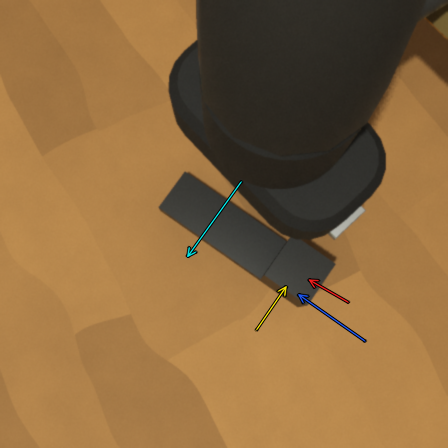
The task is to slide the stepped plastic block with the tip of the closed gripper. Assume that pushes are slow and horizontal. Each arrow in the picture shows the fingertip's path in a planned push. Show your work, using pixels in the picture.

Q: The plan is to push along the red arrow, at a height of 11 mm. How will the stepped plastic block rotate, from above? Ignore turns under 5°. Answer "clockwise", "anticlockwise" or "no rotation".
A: Center of mass: (262, 251)
Path: (348, 302) to (309, 280)
The line of the push goes through the center of mass.
That leaves almost no lever to turn it.
Answer: no rotation
